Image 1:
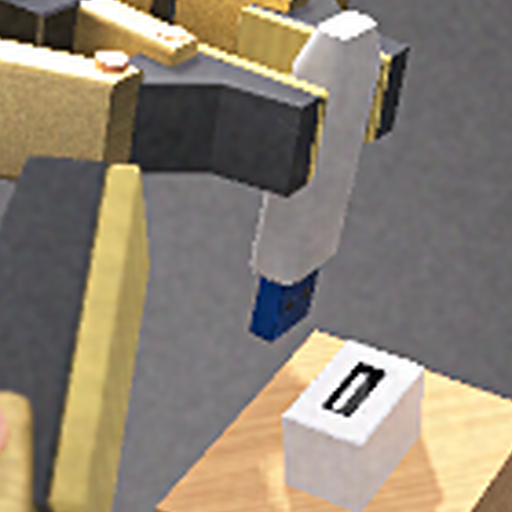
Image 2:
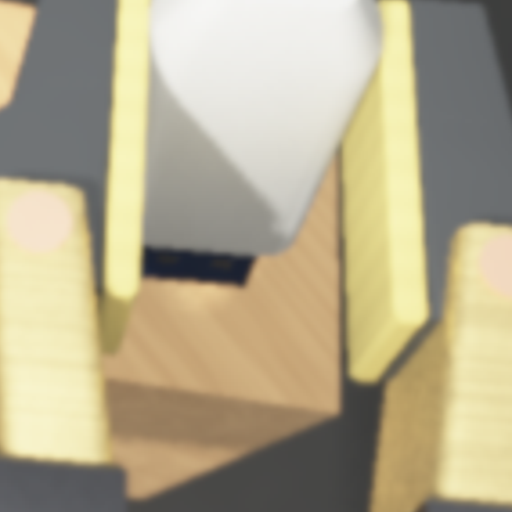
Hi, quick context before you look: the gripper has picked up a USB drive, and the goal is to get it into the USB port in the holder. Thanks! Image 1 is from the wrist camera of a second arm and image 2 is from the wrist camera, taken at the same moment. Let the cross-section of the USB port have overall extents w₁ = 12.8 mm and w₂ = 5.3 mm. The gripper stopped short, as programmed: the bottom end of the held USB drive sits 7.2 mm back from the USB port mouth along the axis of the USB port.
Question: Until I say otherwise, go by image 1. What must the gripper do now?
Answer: Tilt the USB drive's tail end 11.7° to the left and 6.8° nearer to the camera, pivoting on its bottom. Shift the USB drive 12.1 mm to the right and 7.7 mm nearer to the camera. Then guide it straight in.
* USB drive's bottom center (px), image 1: [278, 323]
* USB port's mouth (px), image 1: [354, 389]
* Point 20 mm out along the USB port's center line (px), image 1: [356, 289]
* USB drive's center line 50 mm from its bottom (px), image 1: [343, 40]
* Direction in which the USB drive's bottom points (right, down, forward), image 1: [-0.20, 0.87, 0.45]
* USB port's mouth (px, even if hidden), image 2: [176, 155]
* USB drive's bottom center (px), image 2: [187, 263]
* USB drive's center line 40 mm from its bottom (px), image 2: [253, 62]
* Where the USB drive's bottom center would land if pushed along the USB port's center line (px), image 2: [164, 281]
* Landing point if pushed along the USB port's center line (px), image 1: [279, 358]
